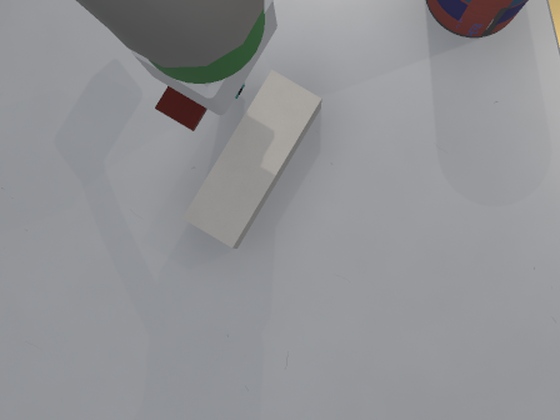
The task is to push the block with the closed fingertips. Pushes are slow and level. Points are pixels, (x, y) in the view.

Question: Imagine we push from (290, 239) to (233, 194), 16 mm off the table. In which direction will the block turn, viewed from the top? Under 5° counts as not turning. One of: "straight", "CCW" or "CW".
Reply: CW
